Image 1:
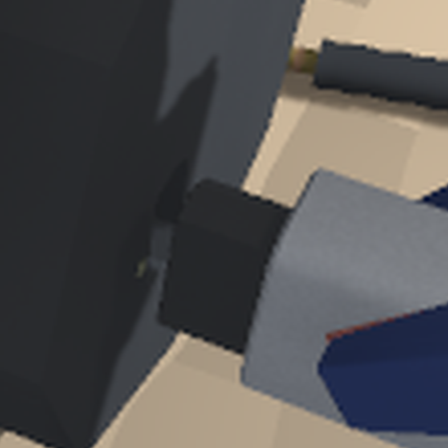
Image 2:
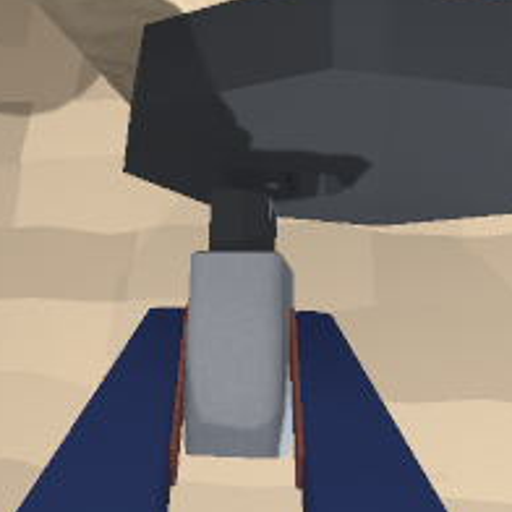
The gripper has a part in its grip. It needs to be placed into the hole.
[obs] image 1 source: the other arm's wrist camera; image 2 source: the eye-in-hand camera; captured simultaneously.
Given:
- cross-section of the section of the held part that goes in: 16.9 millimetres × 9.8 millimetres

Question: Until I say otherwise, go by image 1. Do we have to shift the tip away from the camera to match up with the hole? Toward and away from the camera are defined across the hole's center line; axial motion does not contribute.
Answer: Yes
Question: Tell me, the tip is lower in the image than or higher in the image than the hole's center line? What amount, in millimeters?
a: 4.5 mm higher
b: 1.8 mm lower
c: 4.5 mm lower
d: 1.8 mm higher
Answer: b
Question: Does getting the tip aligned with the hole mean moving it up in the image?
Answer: Yes
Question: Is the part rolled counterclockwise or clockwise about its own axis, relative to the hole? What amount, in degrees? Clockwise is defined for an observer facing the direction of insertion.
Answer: Clockwise, 3.0°
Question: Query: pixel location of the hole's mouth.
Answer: [167, 221]
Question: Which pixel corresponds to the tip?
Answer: [181, 243]
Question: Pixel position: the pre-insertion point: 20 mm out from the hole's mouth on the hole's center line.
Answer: [326, 278]
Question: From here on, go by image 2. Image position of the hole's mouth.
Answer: [313, 184]
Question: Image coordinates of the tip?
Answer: [245, 199]
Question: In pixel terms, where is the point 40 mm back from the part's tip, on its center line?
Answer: [240, 447]
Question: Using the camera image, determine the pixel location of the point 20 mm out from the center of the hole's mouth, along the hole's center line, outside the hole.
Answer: [313, 292]
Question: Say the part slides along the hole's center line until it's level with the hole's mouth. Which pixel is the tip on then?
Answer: [247, 170]
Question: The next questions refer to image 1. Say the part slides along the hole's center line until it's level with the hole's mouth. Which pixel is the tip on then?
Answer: [136, 226]
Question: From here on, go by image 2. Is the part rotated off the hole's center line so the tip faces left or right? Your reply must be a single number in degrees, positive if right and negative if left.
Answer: -1.1
